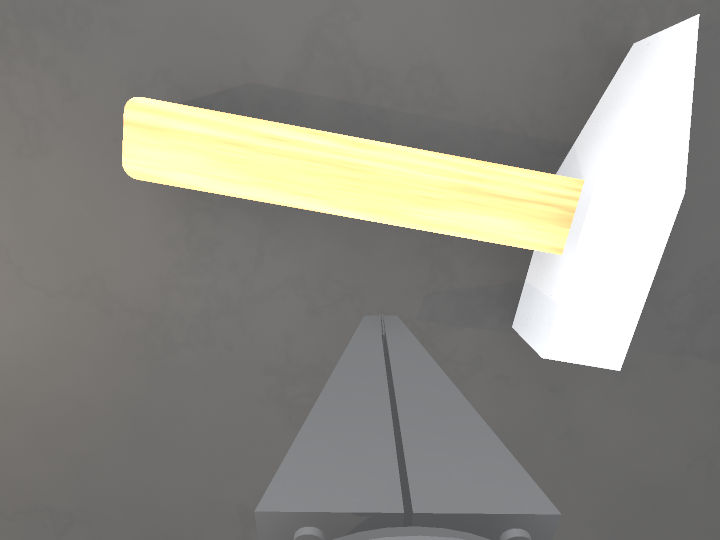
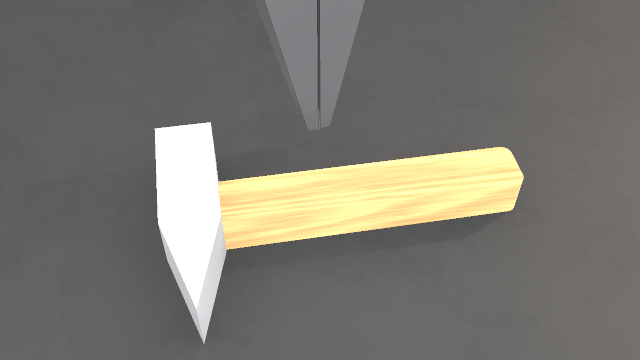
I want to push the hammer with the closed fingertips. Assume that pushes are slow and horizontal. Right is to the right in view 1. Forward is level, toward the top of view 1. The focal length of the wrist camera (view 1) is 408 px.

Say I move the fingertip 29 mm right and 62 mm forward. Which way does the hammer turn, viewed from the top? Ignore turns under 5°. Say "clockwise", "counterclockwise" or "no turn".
clockwise
